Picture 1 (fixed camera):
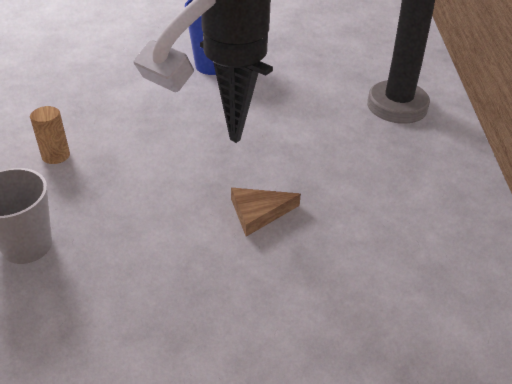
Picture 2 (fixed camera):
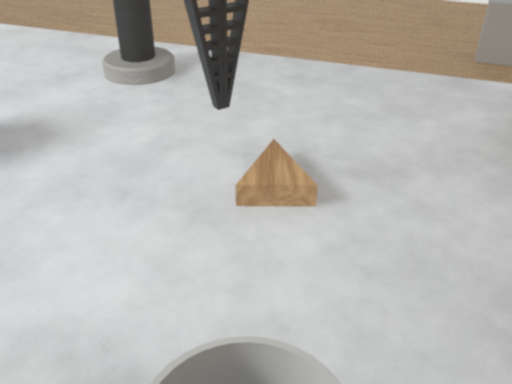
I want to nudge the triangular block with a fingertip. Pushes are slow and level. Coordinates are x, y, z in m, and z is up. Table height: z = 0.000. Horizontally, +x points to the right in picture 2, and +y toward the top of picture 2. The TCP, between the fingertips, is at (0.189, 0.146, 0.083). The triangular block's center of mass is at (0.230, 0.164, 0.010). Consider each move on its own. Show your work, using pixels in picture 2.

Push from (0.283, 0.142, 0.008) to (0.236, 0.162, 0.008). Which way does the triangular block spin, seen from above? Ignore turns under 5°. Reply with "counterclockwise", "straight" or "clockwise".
Center of mass: (275, 178)
Path: (342, 195) to (282, 181)
The line of the push goes through the center of mass.
The fingertip meets that side 45° from head-on, so it slides along it, and the force ends up left of the center of mass.
That turns it clockwise.
Answer: clockwise

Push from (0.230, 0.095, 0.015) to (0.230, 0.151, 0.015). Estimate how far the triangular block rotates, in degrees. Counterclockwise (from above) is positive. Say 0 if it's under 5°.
Center of mass: (275, 178)
Path: (278, 224) to (275, 182)
The line of the push goes through the center of mass.
That leaves almost no lever to turn it.
Answer: 0

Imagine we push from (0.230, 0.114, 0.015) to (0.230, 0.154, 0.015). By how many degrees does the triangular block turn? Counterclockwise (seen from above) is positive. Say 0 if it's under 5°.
Center of mass: (275, 178)
Path: (277, 209) to (275, 180)
The line of the push goes through the center of mass.
That leaves almost no lever to turn it.
Answer: 0

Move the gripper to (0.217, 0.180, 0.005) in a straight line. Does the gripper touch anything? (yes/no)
Path of the gripper's tip: (221, 106) to (259, 172)
Height above the table: 0.083 m to 0.005 m
After 0.073 m, a finger hits the triangular block at (255, 164).
Answer: yes
